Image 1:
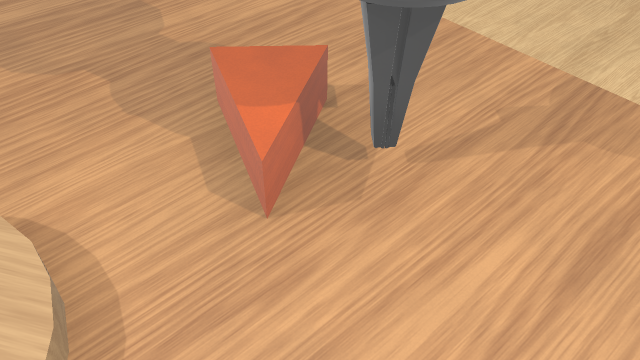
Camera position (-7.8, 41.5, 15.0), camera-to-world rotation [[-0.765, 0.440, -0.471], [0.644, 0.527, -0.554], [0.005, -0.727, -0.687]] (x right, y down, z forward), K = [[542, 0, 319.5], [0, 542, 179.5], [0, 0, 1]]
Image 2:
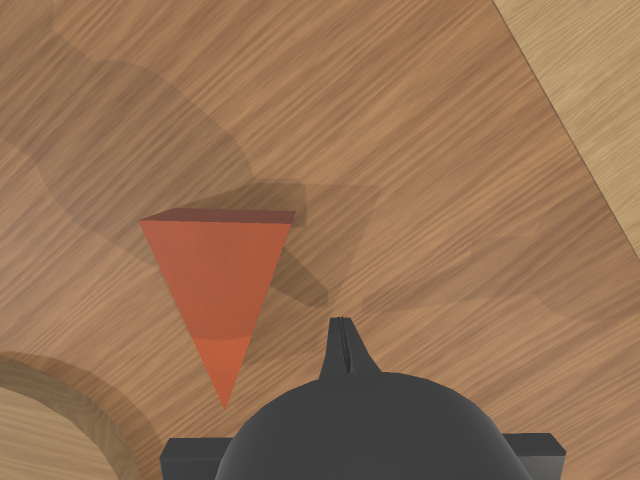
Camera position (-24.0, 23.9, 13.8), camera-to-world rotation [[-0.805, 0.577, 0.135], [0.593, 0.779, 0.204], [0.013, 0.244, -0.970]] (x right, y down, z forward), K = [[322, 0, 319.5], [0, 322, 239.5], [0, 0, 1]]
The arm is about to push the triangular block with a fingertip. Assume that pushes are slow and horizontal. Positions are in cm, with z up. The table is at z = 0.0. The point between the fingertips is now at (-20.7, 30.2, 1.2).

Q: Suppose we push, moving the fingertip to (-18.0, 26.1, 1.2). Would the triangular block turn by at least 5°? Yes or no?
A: Yes

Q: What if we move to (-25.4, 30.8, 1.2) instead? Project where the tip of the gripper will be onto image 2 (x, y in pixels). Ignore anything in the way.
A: (439, 275)

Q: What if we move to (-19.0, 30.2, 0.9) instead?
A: (309, 342)
